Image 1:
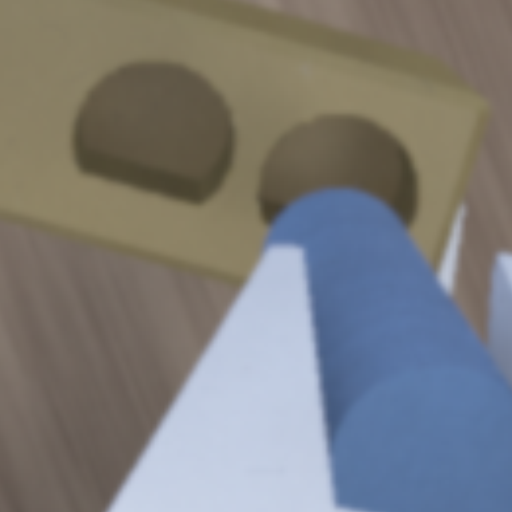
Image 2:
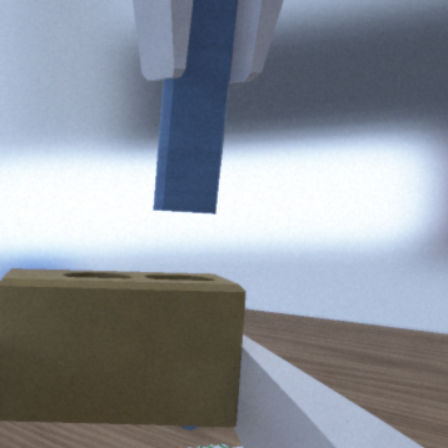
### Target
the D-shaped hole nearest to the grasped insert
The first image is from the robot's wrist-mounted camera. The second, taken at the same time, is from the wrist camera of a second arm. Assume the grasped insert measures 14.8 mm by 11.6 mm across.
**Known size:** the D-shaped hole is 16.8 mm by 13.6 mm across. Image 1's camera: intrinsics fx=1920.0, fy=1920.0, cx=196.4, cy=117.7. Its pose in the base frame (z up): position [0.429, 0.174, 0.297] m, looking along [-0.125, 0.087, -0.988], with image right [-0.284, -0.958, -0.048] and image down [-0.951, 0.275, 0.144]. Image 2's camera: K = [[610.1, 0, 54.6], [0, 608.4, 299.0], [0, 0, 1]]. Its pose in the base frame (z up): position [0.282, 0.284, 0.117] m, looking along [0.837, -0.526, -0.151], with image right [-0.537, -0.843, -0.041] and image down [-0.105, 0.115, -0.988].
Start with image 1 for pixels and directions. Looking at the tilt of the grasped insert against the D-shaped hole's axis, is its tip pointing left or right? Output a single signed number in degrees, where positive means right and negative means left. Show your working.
Tip at (336, 262)
50 mm back along its center line: (420, 437)
If it were straight, that would be at (399, 426)
The difference has a component of 21.4 px right
At about 13.98 px/mm, that's 21.4 / 13.98 = 1.5 mm
Its rear end leans asin(1.5 / 50) = 2° that way, so its tip points left
Answer: -2
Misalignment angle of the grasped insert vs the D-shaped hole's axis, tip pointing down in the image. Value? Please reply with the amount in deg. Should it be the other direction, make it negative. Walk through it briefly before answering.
Tip at (336, 262)
50 mm back along its center line: (420, 437)
If it were straight, that would be at (399, 426)
The difference has a component of 12.1 px down in the image
At about 13.48 px/mm, that's 12.1 / 13.48 = 0.9 mm
Its rear end leans asin(0.9 / 50) = 1° that way, so its tip points up in the image
Answer: -1
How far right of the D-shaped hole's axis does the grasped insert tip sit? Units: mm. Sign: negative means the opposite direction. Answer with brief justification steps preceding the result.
Tip at (336, 262), D-shaped hole at (338, 194)
Gap along the axis ≈ 15.9 mm
Pushed straight in, it lands at (323, 227)
Its miss has a component of 15.1 px left
Scale that way ≈ 9.51 px/mm
Offset = 15.1 / 9.51 = 1.6 mm
Answer: -1.6
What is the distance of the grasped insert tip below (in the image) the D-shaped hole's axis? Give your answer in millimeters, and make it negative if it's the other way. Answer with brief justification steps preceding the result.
Tip at (336, 262), D-shaped hole at (338, 194)
Gap along the axis ≈ 15.9 mm
Pushed straight in, it lands at (323, 227)
Its miss has a component of 32.9 px down in the image
Scale that way ≈ 9.33 px/mm
Offset = 32.9 / 9.33 = 3.5 mm
Answer: +3.5
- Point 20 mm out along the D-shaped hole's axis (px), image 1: (358, 236)
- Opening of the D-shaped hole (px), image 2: (179, 277)
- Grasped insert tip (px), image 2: (184, 212)
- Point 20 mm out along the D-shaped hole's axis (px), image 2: (184, 195)
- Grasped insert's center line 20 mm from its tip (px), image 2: (192, 125)
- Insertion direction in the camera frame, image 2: [-0.03, 0.99, 0.15]
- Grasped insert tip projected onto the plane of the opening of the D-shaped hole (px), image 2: (180, 279)
